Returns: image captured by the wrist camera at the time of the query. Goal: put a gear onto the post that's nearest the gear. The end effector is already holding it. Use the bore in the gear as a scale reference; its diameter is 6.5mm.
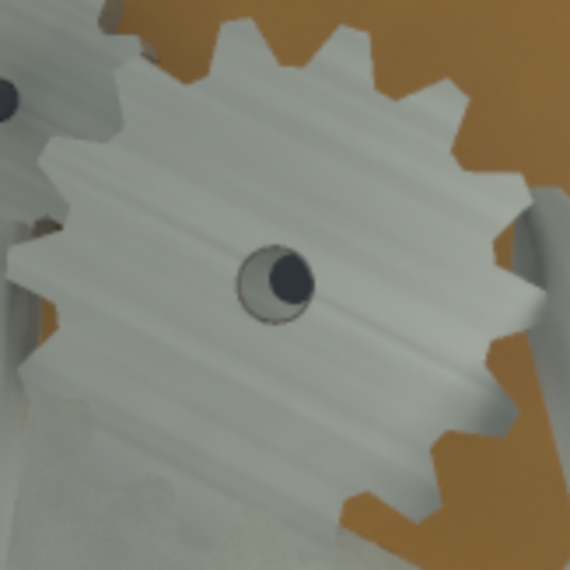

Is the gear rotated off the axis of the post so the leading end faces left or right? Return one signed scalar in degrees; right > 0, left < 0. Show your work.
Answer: Leading end at (275,284)
10 mm back along its center line: (275,284)
If it were straight, that would be at (265,288)
The difference has a component of 9.3 px right
At about 11.69 px/mm, that's 9.3 / 11.69 = 0.8 mm
Its rear end leans asin(0.8 / 10) = 5° that way, so its leading end points left
Answer: -5

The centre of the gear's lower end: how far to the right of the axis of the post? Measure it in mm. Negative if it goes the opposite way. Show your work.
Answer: Leading end at (275,284), post at (294,278)
Gap along the axis ≈ 24.1 mm
Pushed straight on, it lands at (295,276)
Its miss has a component of 0.7 px right
Scale that way ≈ 9.32 px/mm
Offset = 0.7 / 9.32 = 0.1 mm
Answer: 0.1

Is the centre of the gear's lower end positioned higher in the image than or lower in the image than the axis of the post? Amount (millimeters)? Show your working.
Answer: Leading end at (275,284), post at (294,278)
Gap along the axis ≈ 24.1 mm
Pushed straight on, it lands at (295,276)
Its miss has a component of 2.3 px toward the top of the picture
Scale that way ≈ 9.38 px/mm
Offset = 2.3 / 9.38 = 0.2 mm
Answer: higher, 0.2 mm

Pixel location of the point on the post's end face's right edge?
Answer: (319,278)

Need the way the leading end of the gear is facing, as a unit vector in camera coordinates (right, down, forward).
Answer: [0.03, 0.10, 0.99]

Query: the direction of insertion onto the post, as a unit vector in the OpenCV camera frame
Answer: [0.11, 0.07, 0.99]

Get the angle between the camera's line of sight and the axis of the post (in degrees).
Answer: 5°
